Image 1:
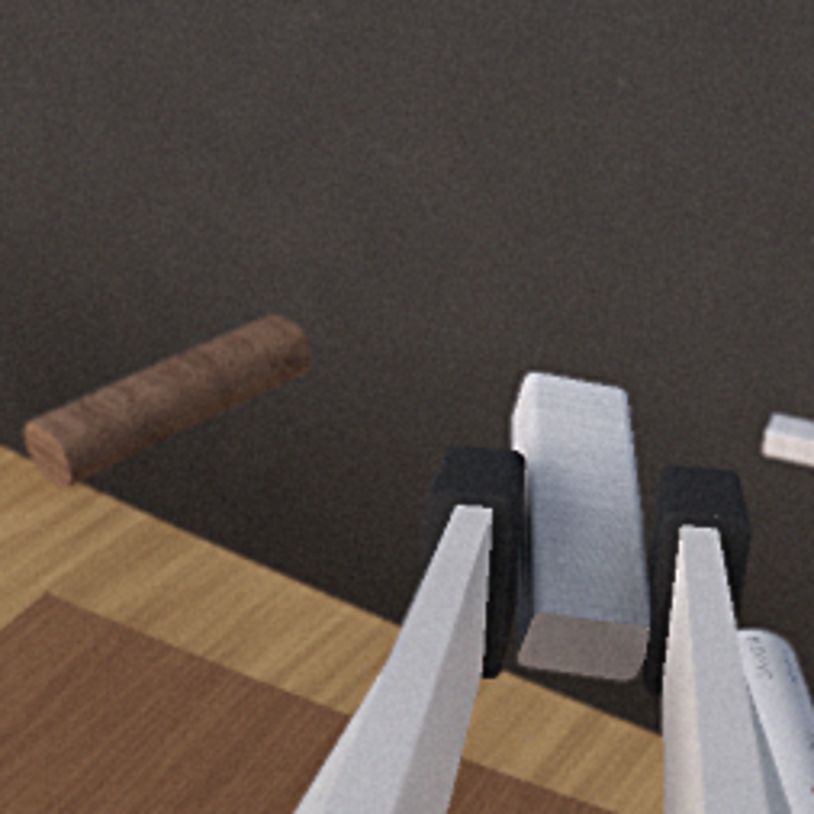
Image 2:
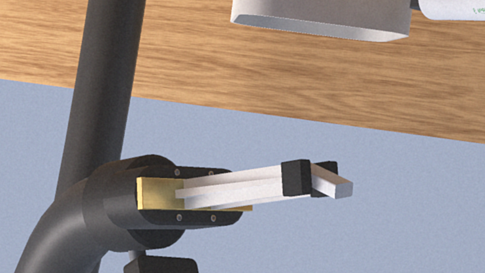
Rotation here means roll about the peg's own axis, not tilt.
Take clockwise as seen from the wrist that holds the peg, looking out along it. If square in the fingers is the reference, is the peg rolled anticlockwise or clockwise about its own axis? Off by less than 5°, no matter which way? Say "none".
Clockwise

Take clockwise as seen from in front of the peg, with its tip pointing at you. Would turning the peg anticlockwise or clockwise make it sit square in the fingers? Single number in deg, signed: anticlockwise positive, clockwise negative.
-13

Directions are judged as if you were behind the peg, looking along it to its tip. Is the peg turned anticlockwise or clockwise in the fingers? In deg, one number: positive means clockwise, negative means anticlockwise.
13

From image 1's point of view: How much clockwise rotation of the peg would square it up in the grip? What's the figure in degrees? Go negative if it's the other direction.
-13
